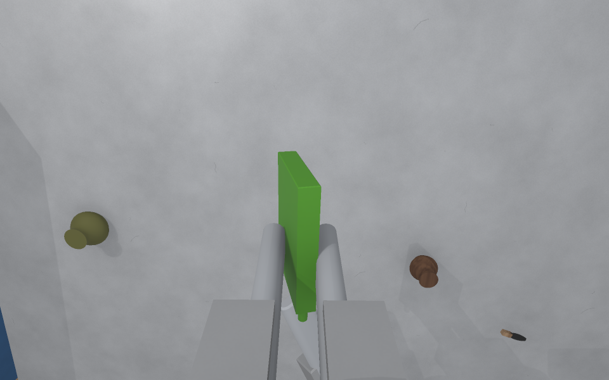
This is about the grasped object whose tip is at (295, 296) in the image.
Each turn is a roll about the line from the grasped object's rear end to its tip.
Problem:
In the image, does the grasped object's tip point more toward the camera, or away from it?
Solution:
Away
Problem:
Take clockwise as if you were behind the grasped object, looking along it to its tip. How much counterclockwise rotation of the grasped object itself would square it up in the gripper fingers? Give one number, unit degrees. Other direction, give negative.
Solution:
-13
